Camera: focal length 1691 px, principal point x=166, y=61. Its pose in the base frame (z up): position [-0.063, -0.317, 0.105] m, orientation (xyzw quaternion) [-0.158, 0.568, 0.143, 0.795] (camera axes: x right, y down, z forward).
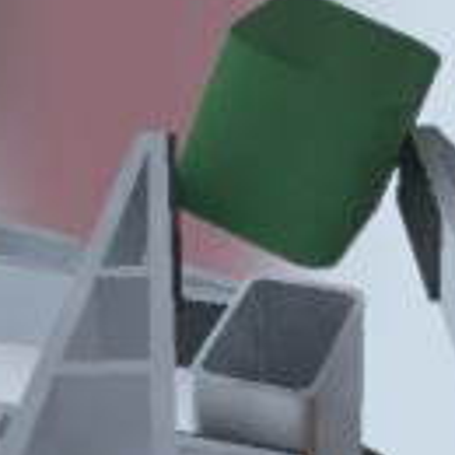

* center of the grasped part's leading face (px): x=276, y=199
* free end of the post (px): x=280, y=331
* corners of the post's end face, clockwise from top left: x=251, y=269, x=369, y=289, x=312, y=401, x=183, y=376
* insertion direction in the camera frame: [0.03, 0.91, 0.42]
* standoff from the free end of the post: 14 mm
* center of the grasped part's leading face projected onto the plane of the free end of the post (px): x=277, y=320
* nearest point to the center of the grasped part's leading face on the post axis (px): x=279, y=208
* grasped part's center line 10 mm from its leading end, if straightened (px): x=276, y=105
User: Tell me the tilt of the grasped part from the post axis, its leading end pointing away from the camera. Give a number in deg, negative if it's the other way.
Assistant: -5
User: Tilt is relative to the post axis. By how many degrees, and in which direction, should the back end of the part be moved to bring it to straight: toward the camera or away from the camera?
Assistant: 5°, toward the camera
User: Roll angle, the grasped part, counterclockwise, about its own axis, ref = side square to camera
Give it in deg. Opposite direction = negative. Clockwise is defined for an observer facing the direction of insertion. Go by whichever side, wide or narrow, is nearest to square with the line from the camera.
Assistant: -8
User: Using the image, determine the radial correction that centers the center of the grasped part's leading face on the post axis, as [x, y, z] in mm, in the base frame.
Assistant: [-1.7, 0.0, -0.7]
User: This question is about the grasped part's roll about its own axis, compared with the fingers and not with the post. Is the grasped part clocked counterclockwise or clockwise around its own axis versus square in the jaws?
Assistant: clockwise
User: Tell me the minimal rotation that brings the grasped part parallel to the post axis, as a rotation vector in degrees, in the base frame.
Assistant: [-19, 0, -10]
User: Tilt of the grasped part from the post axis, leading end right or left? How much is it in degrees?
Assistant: 21° left
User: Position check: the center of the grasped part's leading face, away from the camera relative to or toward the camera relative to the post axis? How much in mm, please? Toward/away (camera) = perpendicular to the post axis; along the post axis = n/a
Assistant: 2 mm away
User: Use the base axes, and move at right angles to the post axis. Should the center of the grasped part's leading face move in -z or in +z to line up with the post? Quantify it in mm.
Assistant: 1 mm -z
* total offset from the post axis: 2 mm
